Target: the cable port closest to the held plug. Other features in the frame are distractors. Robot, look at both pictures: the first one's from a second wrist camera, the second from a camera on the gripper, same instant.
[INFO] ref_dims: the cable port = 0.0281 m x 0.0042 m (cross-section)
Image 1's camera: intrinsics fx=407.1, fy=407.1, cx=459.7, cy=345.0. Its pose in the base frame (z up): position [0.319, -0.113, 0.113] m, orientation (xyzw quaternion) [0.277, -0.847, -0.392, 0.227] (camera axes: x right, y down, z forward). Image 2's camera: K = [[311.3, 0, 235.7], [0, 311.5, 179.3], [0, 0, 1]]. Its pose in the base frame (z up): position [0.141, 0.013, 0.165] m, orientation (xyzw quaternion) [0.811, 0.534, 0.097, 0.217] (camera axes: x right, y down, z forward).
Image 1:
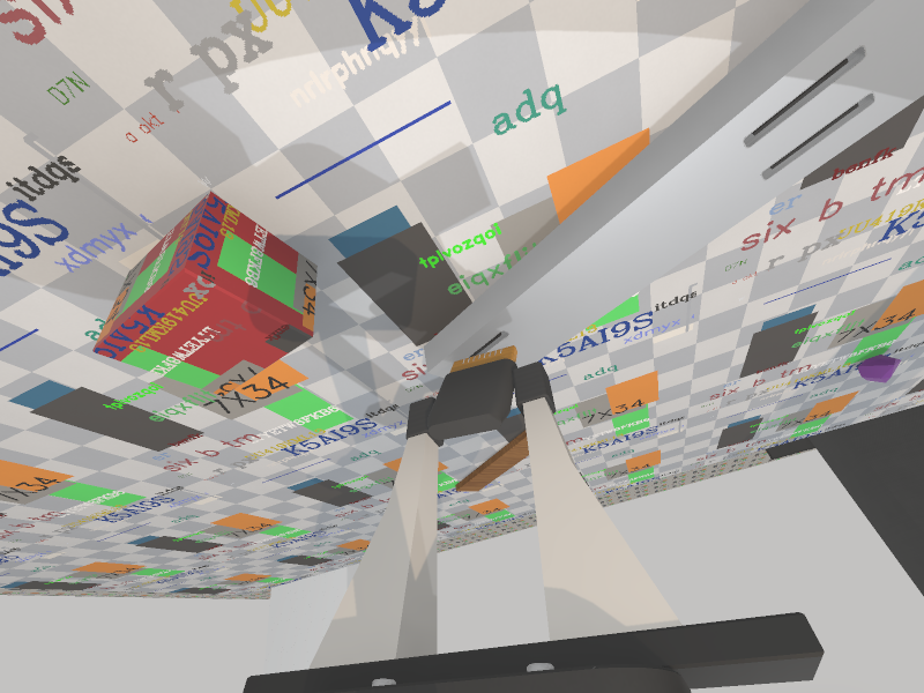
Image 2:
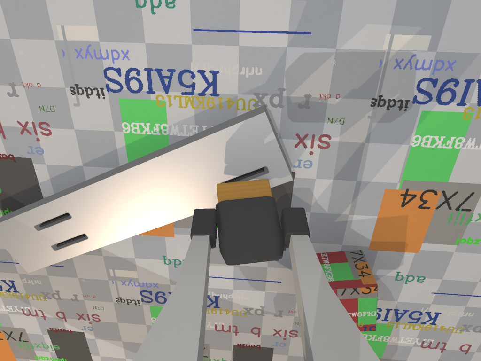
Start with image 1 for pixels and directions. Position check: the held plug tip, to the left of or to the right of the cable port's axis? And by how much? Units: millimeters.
0 mm
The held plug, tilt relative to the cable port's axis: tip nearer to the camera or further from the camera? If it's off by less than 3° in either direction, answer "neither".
further
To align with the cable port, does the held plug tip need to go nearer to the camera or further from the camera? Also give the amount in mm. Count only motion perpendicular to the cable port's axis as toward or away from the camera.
further, 1 mm
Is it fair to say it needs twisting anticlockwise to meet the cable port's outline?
Yes
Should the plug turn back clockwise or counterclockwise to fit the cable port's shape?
counterclockwise
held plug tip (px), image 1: (484, 357)
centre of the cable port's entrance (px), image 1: (482, 350)
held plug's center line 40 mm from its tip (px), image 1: (465, 422)
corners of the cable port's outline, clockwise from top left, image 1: (457, 366), (502, 330), (509, 333), (464, 368)
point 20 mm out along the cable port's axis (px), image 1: (492, 391)
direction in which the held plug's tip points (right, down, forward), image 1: [0.21, -0.51, 0.83]
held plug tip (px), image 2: (242, 183)
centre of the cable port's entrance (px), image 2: (243, 178)
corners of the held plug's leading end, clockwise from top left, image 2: (216, 183), (268, 178), (268, 182), (216, 187)
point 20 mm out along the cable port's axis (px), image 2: (241, 196)
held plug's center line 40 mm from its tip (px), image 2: (253, 254)
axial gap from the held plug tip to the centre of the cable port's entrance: 4 mm
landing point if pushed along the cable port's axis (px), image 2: (243, 179)
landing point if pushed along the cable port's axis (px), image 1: (482, 349)
